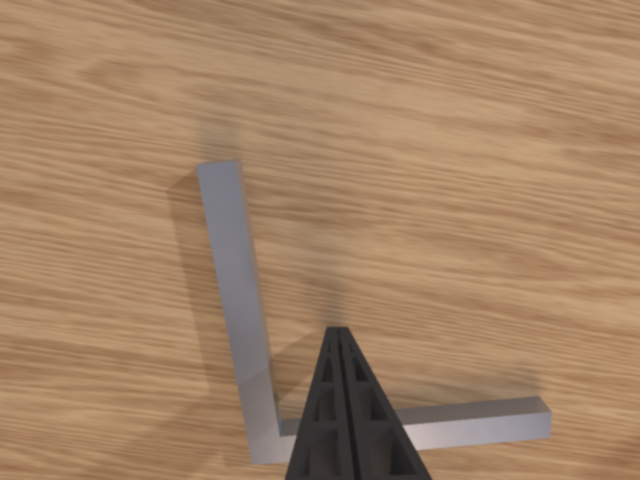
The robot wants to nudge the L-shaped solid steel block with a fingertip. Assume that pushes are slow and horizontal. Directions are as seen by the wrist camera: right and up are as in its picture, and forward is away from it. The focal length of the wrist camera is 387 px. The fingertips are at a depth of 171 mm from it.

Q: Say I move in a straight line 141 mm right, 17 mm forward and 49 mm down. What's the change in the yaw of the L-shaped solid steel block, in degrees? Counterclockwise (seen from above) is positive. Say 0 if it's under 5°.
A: 0

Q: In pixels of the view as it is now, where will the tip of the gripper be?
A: (625, 430)
